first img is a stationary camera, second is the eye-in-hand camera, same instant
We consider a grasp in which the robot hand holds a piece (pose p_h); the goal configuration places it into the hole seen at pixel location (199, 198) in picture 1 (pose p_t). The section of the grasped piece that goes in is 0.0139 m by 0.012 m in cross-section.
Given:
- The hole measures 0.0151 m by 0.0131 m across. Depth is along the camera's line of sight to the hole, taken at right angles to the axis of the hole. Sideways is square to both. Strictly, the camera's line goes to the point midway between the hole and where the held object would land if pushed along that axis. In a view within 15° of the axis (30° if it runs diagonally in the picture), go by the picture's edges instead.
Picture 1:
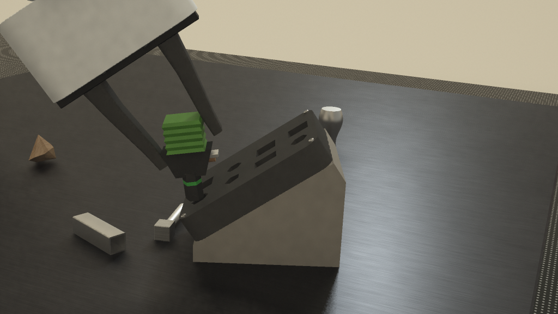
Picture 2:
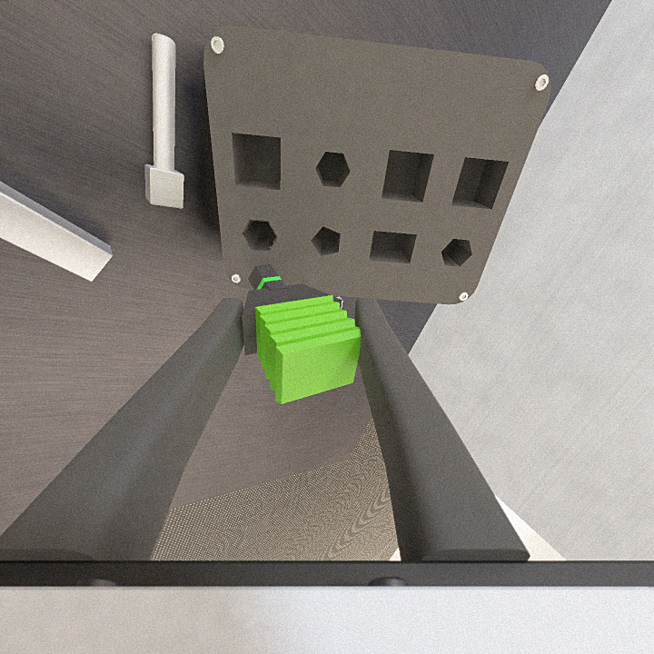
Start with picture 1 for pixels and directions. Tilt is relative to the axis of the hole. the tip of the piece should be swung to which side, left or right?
right
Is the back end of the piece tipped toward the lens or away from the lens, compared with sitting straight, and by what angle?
Toward the lens, 12°
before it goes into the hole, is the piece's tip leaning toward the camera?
no
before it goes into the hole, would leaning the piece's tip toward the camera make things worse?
no
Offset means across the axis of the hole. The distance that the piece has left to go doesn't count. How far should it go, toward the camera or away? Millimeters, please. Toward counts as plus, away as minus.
-16 mm
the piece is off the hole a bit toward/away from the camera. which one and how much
toward, 16 mm
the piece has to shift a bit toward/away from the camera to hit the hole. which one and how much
away, 16 mm
